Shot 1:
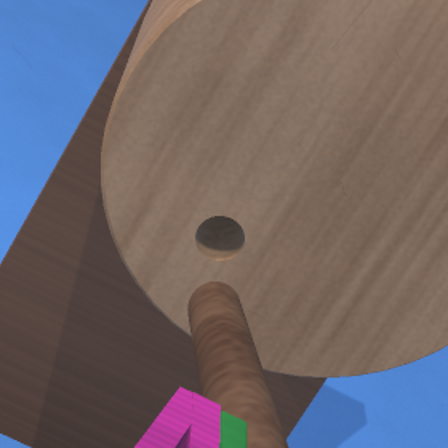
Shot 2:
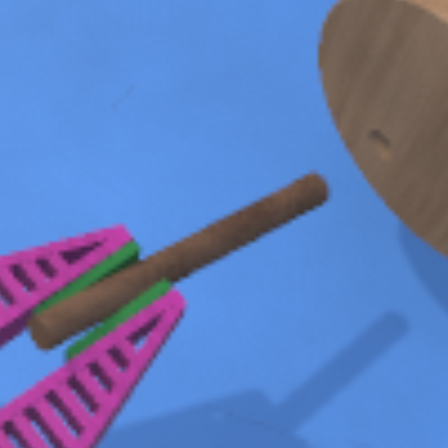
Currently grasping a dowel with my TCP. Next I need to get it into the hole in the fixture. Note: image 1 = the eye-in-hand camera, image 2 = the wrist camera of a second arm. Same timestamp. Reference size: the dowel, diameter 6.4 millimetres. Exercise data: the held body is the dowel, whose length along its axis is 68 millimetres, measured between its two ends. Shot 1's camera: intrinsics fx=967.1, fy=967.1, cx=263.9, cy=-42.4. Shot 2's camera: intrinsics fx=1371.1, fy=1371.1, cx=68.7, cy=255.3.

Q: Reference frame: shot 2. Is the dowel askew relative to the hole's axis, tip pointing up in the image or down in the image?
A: down
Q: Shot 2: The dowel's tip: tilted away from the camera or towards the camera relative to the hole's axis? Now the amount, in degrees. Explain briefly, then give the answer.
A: If it were straight, the dowel would be seen about 65° from end-on
It's seen about 49° from end-on
Its back end leans 65 - 49 = 16° towards the camera, so its tip points away from the camera
Final answer: 16 degrees away
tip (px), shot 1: (214, 308)
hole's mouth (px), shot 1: (220, 238)
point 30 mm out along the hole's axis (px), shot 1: (209, 385)
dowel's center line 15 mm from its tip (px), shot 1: (225, 354)
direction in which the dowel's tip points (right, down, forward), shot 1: [-0.13, 0.04, 0.99]
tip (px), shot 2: (317, 188)
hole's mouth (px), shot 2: (380, 144)
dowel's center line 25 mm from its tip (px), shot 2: (224, 237)
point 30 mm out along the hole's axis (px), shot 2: (263, 227)
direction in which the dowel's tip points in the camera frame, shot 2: [0.77, -0.38, 0.51]
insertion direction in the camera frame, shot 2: [0.80, -0.54, 0.26]
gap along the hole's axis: 16.3 mm
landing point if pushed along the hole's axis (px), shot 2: (380, 143)
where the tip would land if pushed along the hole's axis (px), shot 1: (219, 237)
